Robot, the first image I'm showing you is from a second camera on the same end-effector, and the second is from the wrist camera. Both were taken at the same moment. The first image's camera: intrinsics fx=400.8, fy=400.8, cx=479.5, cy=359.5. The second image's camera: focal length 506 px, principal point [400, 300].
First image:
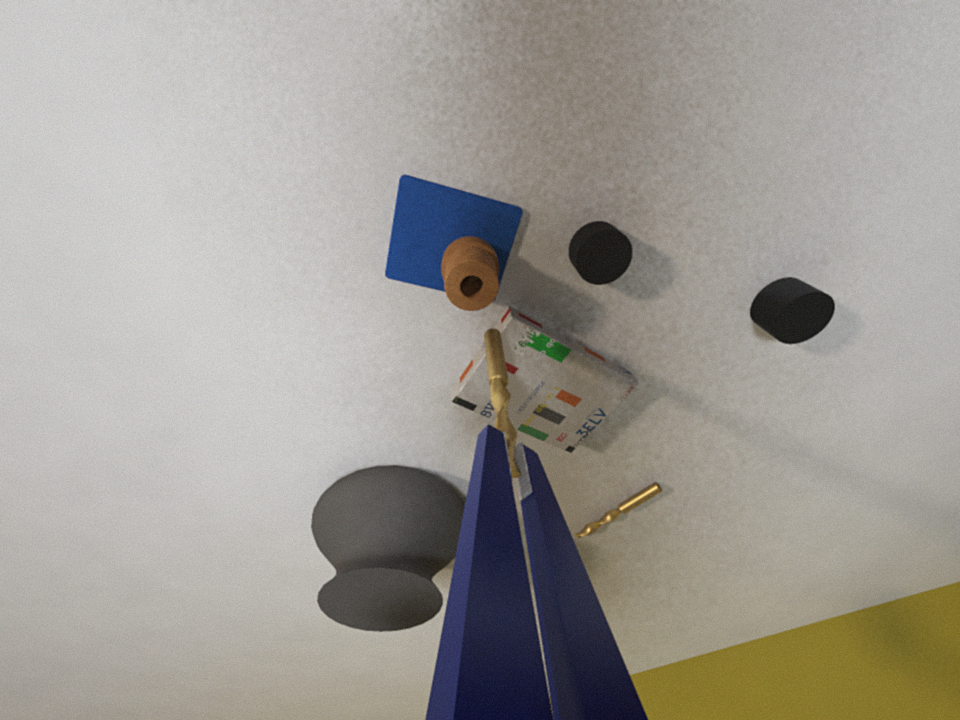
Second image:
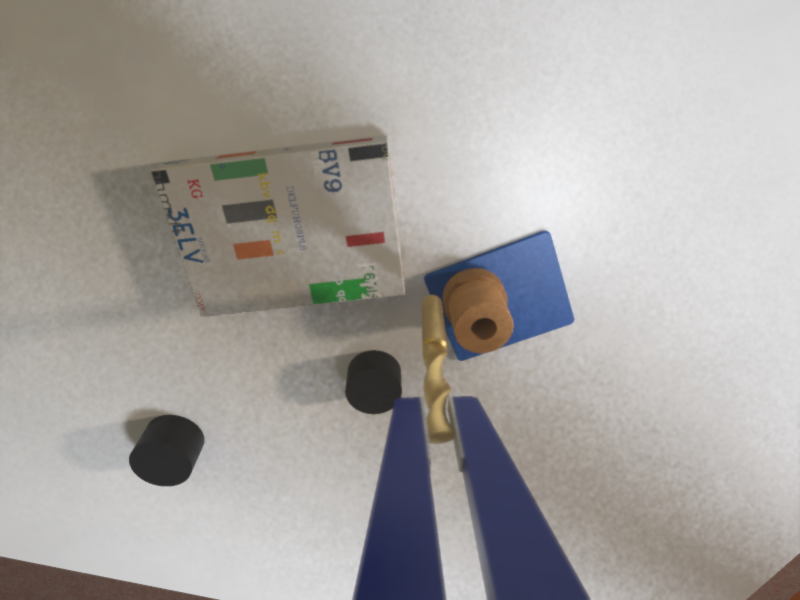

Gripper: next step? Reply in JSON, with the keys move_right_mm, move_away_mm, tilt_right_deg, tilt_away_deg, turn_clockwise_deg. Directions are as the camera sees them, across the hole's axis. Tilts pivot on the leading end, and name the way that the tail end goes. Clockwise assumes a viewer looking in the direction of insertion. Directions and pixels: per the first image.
{"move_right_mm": -6.8, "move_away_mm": -25.2, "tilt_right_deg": 0, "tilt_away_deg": -5, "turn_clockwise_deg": 0}
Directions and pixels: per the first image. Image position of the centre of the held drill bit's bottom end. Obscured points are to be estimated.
[492, 334]
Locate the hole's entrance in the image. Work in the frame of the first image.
[471, 286]
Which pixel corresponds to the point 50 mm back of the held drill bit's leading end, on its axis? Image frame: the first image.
[502, 406]
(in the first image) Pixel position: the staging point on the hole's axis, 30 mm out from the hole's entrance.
[474, 316]
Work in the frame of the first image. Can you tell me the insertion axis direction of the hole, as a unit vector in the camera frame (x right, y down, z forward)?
[-0.05, -0.54, 0.84]
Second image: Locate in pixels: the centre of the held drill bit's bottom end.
[431, 303]
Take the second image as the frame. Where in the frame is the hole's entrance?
[483, 329]
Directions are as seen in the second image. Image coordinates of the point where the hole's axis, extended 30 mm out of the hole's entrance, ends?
[497, 371]
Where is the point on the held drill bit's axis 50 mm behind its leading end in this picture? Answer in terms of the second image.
[436, 371]
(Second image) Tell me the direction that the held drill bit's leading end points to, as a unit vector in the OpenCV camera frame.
[0.03, -0.41, 0.91]
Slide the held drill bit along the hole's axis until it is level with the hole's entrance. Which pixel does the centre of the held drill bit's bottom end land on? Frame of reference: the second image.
[431, 301]
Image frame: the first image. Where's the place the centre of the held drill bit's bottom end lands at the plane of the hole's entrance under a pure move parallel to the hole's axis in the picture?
[492, 332]
